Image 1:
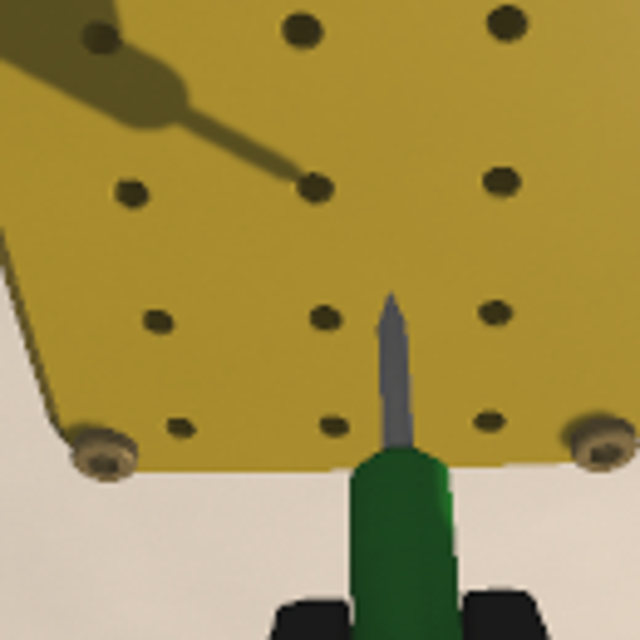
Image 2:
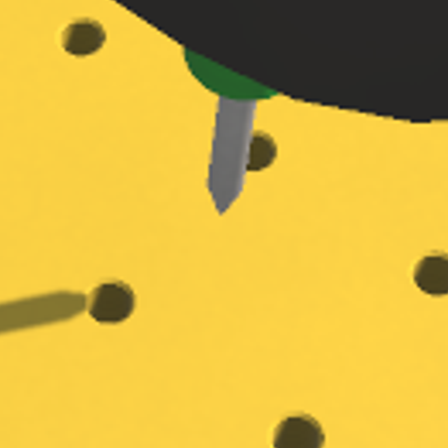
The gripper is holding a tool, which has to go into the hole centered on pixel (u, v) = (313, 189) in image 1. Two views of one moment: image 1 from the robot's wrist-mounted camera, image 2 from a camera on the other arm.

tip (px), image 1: (390, 293)
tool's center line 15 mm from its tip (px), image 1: (399, 464)
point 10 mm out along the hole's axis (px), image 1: (309, 283)
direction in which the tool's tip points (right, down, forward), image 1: [0.02, -0.64, 0.77]
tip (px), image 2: (221, 212)
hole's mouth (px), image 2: (108, 301)
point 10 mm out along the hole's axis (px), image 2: (106, 212)
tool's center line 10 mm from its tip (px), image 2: (235, 116)
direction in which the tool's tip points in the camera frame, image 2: [-0.02, 0.59, 0.80]
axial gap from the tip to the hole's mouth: 7.2 mm
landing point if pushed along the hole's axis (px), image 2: (218, 276)
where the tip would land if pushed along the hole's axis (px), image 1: (388, 226)
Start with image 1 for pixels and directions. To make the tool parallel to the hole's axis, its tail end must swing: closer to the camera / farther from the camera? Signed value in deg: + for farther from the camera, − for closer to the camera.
-2
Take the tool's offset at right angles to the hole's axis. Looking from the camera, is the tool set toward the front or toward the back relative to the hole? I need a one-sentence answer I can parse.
It is set toward the back.
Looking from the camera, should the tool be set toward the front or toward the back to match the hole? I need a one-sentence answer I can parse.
It should be set toward the front.
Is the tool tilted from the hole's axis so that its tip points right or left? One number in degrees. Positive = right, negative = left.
-1
